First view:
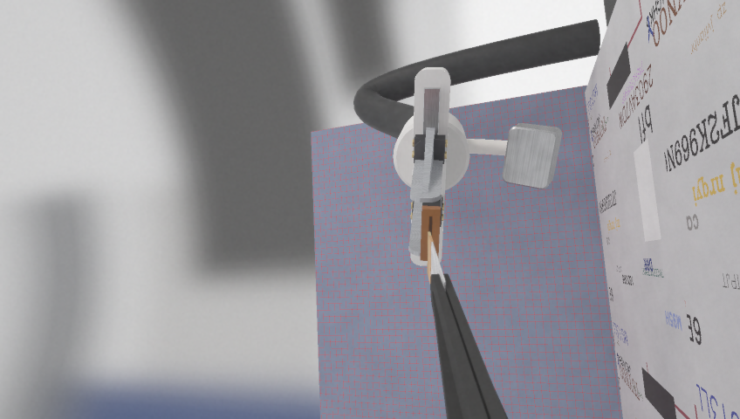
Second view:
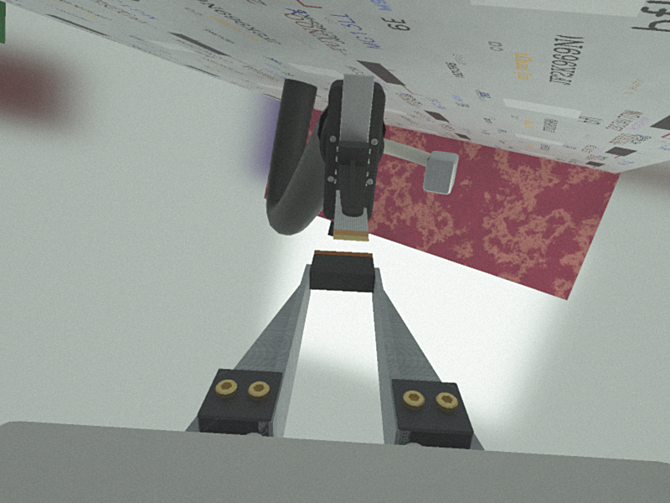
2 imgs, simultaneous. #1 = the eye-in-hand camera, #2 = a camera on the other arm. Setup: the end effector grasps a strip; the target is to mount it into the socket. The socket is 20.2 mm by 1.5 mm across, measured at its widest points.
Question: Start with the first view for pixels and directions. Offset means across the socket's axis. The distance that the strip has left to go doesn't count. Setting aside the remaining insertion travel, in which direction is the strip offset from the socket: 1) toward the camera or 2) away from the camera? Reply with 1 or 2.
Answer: 1

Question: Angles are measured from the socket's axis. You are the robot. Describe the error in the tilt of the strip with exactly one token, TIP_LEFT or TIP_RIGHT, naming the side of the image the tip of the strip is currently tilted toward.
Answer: TIP_LEFT

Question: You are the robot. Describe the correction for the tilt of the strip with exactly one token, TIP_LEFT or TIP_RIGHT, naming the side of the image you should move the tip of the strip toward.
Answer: TIP_RIGHT

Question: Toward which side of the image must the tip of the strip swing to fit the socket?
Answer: Right
